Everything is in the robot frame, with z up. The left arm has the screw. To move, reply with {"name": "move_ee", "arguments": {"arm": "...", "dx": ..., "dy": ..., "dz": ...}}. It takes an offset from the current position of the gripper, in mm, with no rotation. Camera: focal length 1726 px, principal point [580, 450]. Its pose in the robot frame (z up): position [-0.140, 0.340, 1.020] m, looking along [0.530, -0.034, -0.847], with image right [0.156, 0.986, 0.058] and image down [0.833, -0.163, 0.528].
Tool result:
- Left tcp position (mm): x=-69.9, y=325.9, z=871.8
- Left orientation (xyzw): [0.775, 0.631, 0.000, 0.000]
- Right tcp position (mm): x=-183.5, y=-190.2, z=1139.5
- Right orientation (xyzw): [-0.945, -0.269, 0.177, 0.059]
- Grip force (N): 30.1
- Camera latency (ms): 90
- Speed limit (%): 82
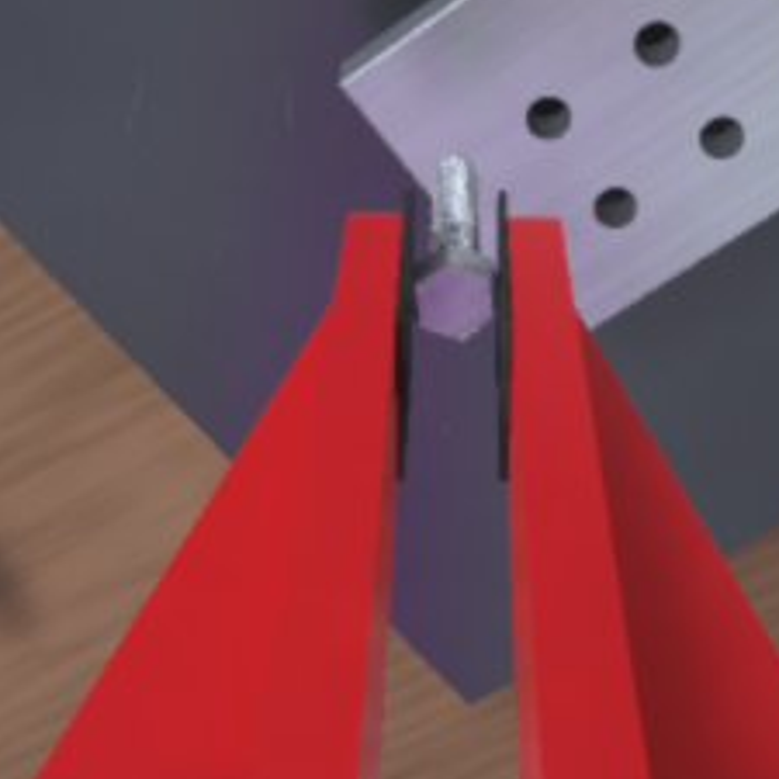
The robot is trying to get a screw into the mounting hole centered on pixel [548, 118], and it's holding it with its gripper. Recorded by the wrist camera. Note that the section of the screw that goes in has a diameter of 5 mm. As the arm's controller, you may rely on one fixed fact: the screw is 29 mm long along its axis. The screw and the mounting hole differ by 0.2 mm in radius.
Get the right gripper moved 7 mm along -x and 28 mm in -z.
{"name": "move_ee", "arguments": {"arm": "right", "dx": -7.0, "dy": 0.0, "dz": -28.0}}
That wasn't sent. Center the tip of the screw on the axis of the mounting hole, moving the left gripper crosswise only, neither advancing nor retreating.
{"name": "move_ee", "arguments": {"arm": "left", "dx": 2.0, "dy": 10.4, "dz": 0.0}}
